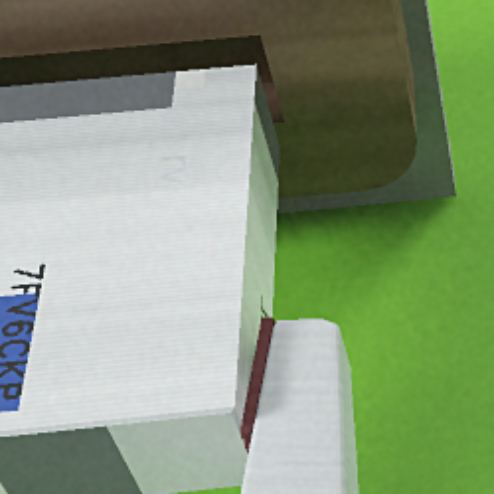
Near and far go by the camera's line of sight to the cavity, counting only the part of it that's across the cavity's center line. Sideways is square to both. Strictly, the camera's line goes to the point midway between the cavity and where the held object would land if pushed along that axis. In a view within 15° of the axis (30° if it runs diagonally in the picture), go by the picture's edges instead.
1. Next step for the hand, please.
It's lined up and straight, so push it straight in.
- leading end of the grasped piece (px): (109, 119)
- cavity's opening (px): (113, 94)
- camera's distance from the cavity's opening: 17.0 cm
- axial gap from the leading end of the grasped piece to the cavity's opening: 4.4 mm
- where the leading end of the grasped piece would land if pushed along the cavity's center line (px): (113, 94)
